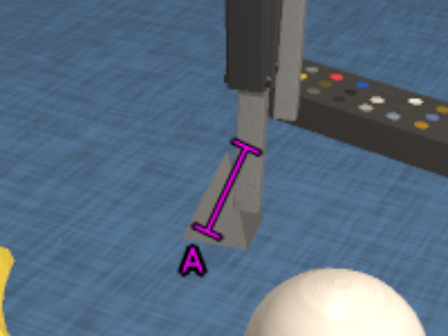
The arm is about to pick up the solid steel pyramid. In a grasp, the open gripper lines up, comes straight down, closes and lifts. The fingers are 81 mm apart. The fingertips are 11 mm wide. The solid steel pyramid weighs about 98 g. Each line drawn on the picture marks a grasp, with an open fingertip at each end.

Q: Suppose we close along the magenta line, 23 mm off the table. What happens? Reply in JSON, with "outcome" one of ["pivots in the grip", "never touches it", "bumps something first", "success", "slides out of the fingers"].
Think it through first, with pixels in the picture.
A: Open fingertips: (207, 231) and (246, 147)
Way in: clear.
The fingers overlap it by 15 mm from their tips.
Width at the pads: 13 mm
Once gripped, the pads press on it about 20° from head-on.
Weight: about 98 g
Center of mass: (224, 208), 1 mm horizontally from the middle of where it's gripped
The pads can hold that.
Answer: {"outcome": "success"}
